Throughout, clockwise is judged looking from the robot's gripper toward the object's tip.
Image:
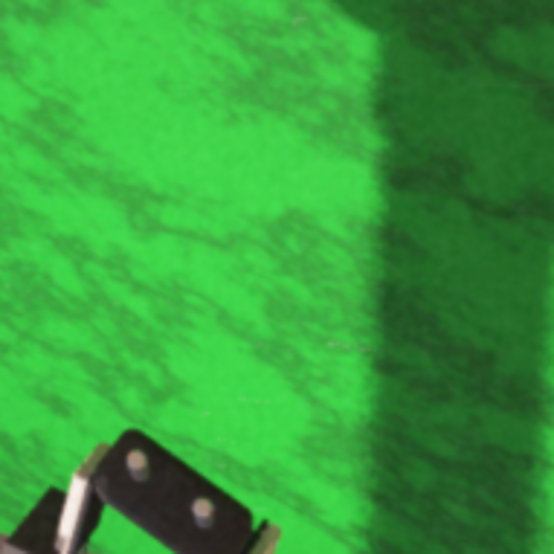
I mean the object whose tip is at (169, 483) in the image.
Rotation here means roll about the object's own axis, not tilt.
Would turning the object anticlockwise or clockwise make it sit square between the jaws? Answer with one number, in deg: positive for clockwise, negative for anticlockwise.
9
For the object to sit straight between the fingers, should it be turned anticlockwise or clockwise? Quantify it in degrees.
9° clockwise
